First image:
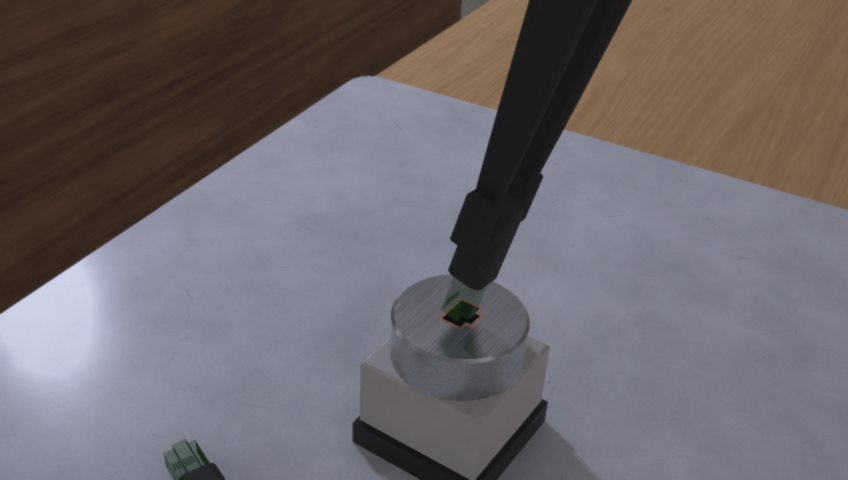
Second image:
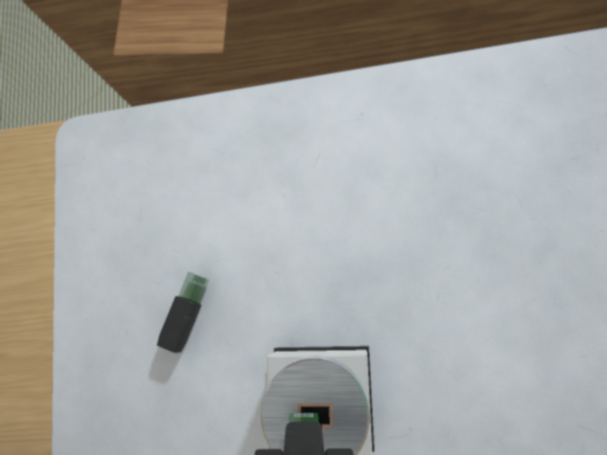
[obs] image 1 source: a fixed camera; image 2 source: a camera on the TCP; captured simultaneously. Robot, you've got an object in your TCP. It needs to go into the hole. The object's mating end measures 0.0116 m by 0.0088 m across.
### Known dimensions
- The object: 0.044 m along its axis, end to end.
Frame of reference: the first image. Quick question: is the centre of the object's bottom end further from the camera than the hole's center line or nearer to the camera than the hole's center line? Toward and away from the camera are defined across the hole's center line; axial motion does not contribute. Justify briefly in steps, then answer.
Tip at [457, 308], hole at [460, 313]
Gap along the axis ≈ 5.5 mm
Pushed straight in, it lands at [456, 321]
Its miss has a component of 8.2 px nearer to the camera
Scale that way ≈ 1.89 px/mm
Offset = 8.2 / 1.89 = 4.3 mm
Answer: nearer
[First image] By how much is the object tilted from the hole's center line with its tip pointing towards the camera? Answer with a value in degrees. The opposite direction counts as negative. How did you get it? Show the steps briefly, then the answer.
Tip at [457, 308]
20 mm back along its center line: [476, 262]
If it were straight, that would be at [462, 259]
The difference has a component of 0.3 px nearer to the camera
At about 1.84 px/mm, that's 0.3 / 1.84 = 0.2 mm
Its tail end leans asin(0.2 / 20) = 1° that way, so its tip points further from the camera
Answer: -1
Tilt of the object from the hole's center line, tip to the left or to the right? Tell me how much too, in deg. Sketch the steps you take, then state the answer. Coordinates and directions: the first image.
Tip at [457, 308]
20 mm back along its center line: [476, 262]
If it were straight, that would be at [462, 259]
The difference has a component of 15.0 px to the right
At about 3.15 px/mm, that's 15.0 / 3.15 = 4.8 mm
Its tail end leans asin(4.8 / 20) = 14° that way, so its tip points to the left
Answer: left, 14°
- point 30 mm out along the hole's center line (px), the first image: [467, 240]
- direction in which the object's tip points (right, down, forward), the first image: [-0.28, 0.76, 0.58]
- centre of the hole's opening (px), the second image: [315, 415]
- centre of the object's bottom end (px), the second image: [303, 420]
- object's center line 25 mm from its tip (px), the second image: [303, 451]
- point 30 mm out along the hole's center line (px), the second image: [307, 431]
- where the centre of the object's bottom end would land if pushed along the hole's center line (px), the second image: [305, 418]
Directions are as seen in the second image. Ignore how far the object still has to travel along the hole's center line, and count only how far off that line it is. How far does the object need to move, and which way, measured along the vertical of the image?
1.2 mm toward the top
